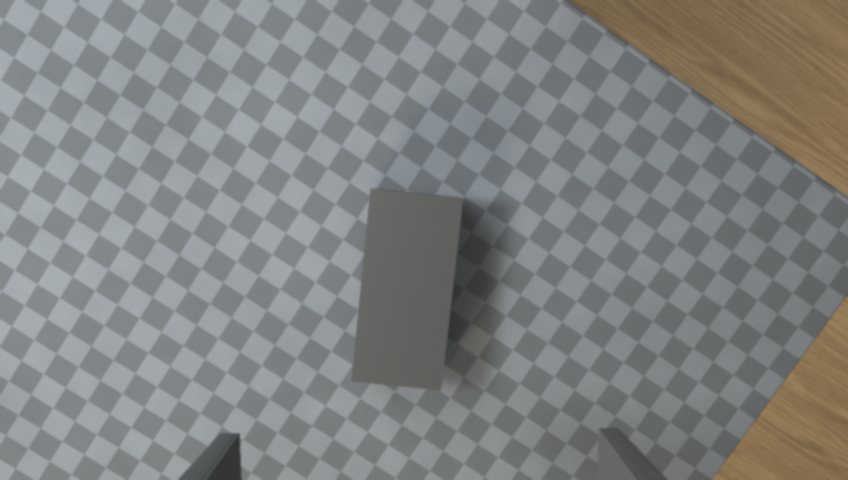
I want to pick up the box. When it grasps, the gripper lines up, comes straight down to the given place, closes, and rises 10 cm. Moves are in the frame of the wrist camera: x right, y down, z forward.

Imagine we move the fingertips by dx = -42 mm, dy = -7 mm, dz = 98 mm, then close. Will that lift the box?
No.

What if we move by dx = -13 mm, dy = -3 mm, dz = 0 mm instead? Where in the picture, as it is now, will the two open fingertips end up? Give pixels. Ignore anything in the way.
(198, 453) and (555, 448)

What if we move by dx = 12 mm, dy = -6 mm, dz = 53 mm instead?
(314, 394) and (586, 390)

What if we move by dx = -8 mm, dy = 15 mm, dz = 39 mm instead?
(252, 461) and (543, 457)
